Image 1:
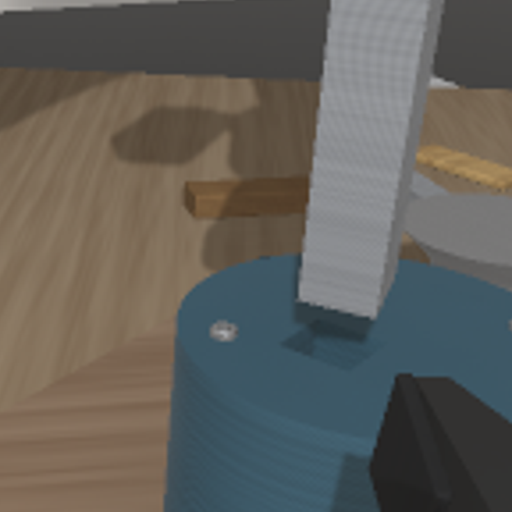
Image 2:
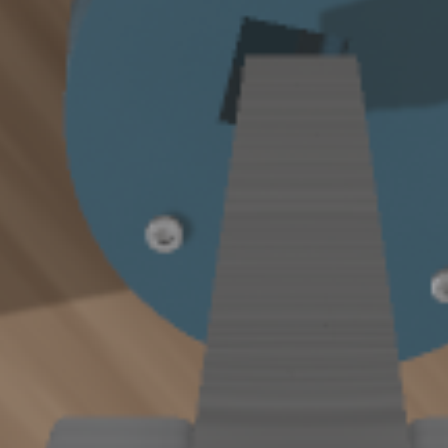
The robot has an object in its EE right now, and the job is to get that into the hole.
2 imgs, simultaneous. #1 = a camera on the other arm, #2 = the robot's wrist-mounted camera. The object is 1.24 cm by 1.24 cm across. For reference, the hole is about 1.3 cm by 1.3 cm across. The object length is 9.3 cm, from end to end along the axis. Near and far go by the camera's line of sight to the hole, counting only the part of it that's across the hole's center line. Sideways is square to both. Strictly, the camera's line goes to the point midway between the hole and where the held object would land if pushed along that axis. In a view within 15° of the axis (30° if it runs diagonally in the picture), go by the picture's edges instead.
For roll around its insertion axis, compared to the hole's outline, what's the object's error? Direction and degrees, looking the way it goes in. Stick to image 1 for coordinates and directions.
Counterclockwise 14°
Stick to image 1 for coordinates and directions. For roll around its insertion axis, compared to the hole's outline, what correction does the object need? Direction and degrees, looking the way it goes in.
Clockwise 14°
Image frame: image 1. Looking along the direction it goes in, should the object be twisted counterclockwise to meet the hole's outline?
No.
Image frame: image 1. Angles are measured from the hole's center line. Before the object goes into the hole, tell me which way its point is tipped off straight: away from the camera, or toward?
Away
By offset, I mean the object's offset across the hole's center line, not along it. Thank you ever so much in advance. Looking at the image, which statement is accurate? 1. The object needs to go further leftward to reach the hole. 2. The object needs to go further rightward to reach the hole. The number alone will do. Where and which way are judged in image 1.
1
